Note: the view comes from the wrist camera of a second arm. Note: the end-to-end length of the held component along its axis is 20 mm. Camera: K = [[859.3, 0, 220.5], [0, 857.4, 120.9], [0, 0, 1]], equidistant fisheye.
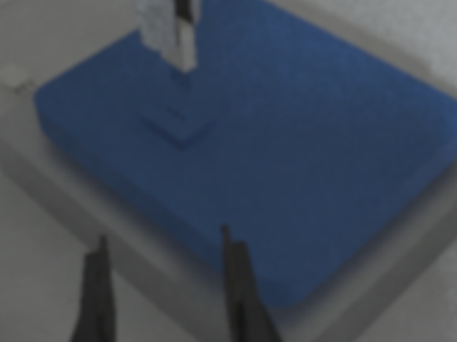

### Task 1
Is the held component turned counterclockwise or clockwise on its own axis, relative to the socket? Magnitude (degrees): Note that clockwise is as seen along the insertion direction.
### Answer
Unclear from this view: somewhere between 34.0° clockwise and 6.0° counterclockwise. I'd look again from closer, or from another side.

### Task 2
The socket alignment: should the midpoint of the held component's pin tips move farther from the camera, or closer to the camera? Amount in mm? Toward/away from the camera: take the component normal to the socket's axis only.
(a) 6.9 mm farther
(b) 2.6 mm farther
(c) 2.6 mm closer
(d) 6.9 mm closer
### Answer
b

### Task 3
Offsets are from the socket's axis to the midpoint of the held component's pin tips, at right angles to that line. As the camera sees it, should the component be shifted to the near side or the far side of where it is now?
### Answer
the far side

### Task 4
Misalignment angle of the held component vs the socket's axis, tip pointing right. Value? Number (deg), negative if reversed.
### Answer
0.0

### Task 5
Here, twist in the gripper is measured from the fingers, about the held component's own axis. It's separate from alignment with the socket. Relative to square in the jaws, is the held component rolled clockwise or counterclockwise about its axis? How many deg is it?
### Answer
Can't tell exactly from this view: probably between 48.0° clockwise and 8.0° clockwise. A closer look or another angle would help.

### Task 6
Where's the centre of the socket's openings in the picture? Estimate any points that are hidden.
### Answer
[176, 113]

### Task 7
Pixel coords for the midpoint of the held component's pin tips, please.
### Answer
[181, 85]

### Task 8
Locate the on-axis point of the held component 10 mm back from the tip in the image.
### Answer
[177, 53]

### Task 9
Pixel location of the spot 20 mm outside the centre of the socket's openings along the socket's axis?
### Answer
[169, 52]

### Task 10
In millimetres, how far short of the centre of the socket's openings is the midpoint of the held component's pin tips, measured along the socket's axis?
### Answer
11.4 mm

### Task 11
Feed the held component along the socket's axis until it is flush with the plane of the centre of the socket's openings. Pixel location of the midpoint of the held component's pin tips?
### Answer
[184, 119]

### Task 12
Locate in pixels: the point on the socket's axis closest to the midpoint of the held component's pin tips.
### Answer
[172, 79]

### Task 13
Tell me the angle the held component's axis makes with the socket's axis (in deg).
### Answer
0.0°
